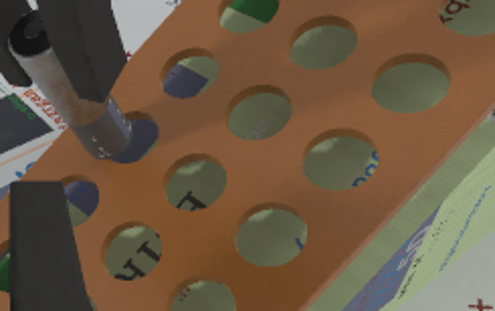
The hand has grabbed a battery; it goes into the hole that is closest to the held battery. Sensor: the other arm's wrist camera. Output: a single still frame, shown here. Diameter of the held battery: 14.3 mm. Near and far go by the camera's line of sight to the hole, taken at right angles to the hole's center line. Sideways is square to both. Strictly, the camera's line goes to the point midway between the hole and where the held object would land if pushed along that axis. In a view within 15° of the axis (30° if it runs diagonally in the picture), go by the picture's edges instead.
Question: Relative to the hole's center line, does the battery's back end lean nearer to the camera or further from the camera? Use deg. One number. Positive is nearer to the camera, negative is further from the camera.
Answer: 0.6

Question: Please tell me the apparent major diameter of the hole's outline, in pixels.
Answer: 60

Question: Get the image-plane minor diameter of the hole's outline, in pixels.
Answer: 48

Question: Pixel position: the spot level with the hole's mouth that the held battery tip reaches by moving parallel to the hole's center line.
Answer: [111, 141]

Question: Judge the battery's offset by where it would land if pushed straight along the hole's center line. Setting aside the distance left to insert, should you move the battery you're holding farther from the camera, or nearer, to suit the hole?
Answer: Nearer

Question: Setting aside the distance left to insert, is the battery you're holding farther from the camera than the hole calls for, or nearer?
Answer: Farther

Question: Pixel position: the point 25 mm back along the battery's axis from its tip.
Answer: [76, 91]

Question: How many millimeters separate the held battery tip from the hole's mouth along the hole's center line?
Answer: 2.3 mm

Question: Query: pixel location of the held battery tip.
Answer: [108, 138]

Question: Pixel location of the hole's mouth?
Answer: [129, 137]
